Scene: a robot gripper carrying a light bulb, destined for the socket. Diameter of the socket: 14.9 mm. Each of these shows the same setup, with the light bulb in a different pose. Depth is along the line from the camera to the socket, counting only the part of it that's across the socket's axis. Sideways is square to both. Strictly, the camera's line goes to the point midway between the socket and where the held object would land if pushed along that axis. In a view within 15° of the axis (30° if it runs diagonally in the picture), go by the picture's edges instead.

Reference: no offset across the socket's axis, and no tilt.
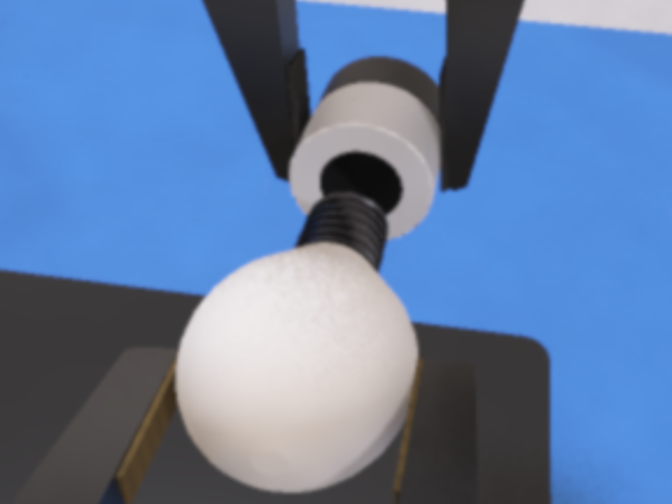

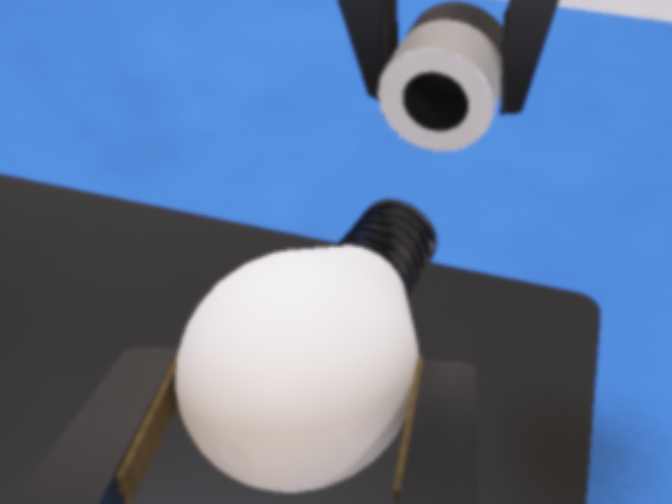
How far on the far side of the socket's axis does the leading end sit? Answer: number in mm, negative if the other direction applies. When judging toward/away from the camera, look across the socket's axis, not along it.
-6.1
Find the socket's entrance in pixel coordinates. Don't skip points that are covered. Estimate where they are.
[435, 102]
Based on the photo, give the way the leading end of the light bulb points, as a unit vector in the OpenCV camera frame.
[0.29, -0.49, 0.82]

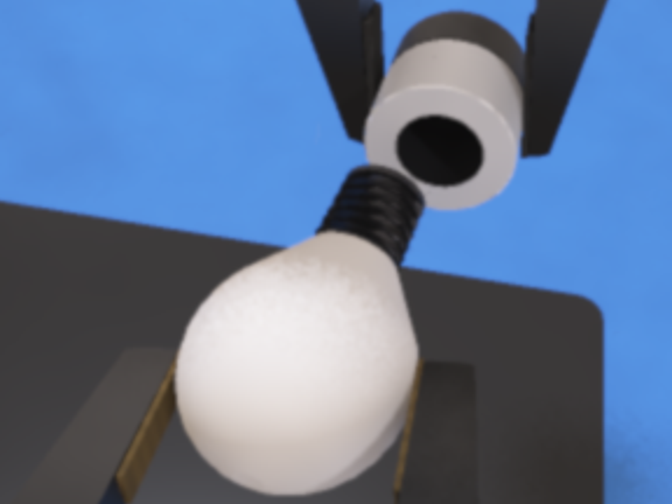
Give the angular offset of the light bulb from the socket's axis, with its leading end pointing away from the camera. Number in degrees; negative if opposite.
-15
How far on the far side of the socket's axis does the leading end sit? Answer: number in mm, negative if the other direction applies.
3.9
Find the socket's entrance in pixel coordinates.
[439, 151]
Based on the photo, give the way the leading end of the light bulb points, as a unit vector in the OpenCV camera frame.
[0.25, -0.72, 0.65]

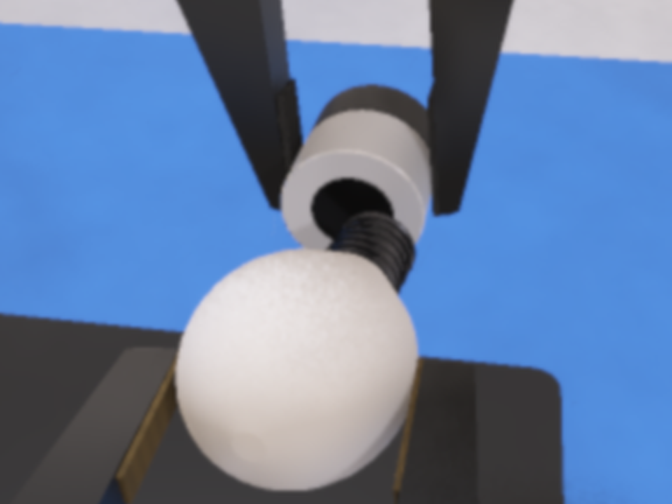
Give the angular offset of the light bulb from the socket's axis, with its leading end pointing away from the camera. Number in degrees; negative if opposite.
3
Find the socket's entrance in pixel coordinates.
[352, 213]
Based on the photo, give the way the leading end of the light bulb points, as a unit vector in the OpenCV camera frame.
[0.16, -0.40, 0.90]

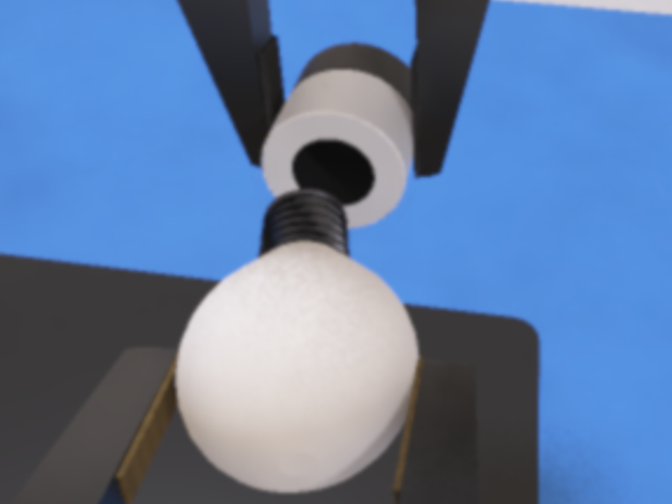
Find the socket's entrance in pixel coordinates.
[333, 173]
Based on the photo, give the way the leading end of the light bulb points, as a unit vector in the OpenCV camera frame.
[-0.19, -0.55, 0.81]

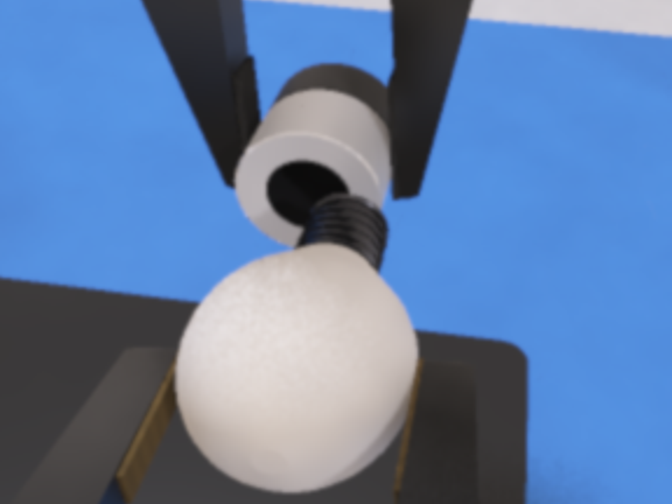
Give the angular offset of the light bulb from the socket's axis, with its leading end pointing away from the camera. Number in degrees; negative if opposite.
1
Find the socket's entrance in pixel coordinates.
[308, 195]
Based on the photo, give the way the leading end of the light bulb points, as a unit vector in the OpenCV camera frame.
[0.02, -0.52, 0.86]

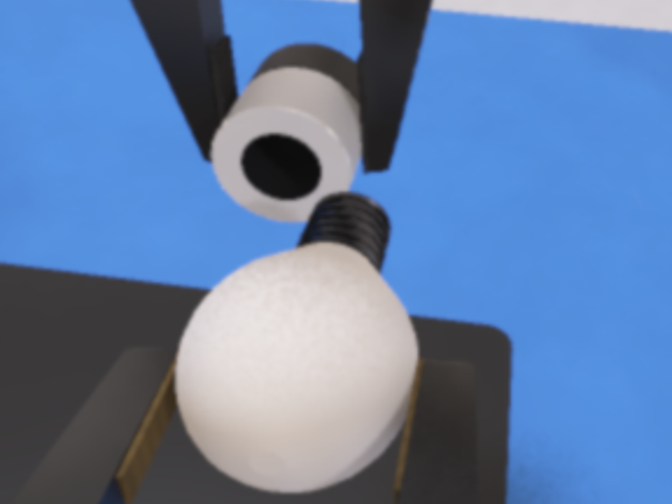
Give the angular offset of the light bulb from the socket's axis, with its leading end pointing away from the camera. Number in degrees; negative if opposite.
-1
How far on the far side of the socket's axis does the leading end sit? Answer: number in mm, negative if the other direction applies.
-7.3
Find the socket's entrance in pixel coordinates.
[281, 167]
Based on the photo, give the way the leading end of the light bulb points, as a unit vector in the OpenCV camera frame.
[0.04, -0.53, 0.85]

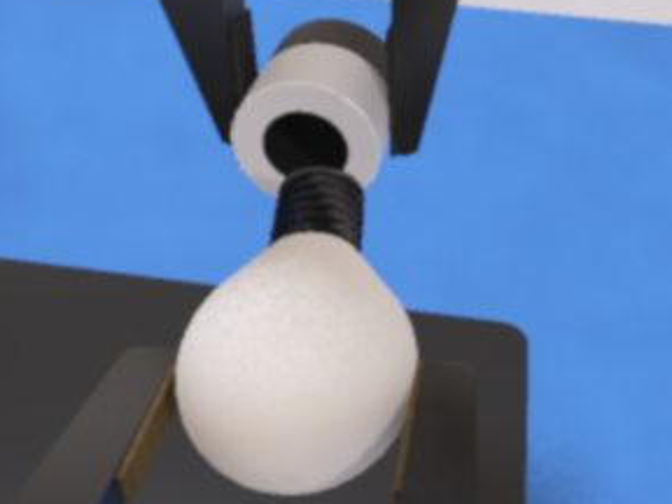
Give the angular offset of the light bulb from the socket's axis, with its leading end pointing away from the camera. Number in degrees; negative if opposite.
-9
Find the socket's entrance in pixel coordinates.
[305, 148]
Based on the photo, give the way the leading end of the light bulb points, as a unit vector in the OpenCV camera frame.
[-0.08, -0.70, 0.71]
